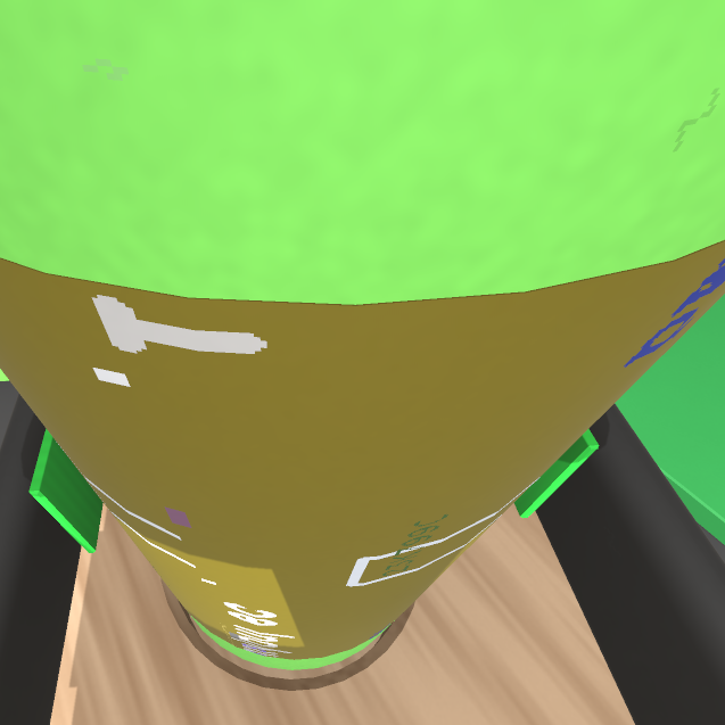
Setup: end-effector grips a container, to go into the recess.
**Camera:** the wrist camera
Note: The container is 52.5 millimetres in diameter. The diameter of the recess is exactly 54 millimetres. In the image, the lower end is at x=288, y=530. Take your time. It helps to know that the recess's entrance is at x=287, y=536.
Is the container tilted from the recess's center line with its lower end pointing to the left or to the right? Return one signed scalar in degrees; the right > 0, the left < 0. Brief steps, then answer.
Lower end at x=288, y=530
50 mm back along its center line: x=293, y=398
If it were straight, that would be at x=291, y=393
The difference has a component of 2.4 px to the right
At about 7.54 px/mm, that's 2.4 / 7.54 = 0.3 mm
Its top leans asin(0.3 / 50) = 0° that way
Answer: 0
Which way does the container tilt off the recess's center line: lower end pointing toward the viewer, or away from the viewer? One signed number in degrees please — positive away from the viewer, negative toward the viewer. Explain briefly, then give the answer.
Lower end at x=288, y=530
50 mm back along its center line: x=293, y=398
If it were straight, that would be at x=291, y=393
The difference has a component of 4.6 px toward the viewer
At about 6.04 px/mm, that's 4.6 / 6.04 = 0.8 mm
Its top leans asin(0.8 / 50) = 1° that way, so its lower end points away from the viewer
Answer: 1
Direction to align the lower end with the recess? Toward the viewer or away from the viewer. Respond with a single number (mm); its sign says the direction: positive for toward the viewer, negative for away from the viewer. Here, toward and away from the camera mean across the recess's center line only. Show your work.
Lower end at x=288, y=530, recess at x=287, y=536
Gap along the axis ≈ 3.5 mm
Pushed straight in, it lands at x=288, y=536
Its miss has a component of 0.1 px away from the viewer
Scale that way ≈ 4.41 px/mm
Offset = 0.1 / 4.41 = 0.0 mm
Answer: 0.0
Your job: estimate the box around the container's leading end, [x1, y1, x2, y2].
[178, 435, 402, 657]
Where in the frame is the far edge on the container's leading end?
x=290, y=435
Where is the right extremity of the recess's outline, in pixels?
x=410, y=541
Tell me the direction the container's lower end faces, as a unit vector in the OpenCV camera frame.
[0.04, 0.60, 0.80]
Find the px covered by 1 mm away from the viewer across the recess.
4.4
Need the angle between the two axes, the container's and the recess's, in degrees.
1 deg
